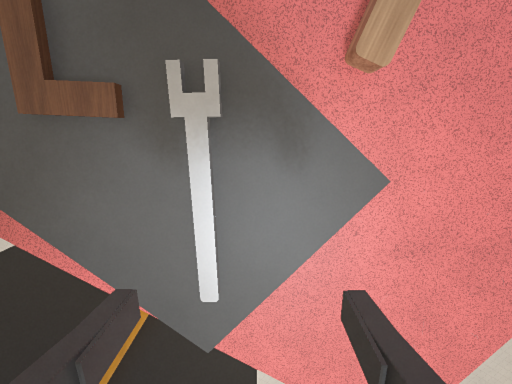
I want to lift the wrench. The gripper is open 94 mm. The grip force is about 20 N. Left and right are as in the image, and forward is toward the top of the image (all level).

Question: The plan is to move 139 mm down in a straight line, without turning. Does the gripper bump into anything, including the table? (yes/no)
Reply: yes
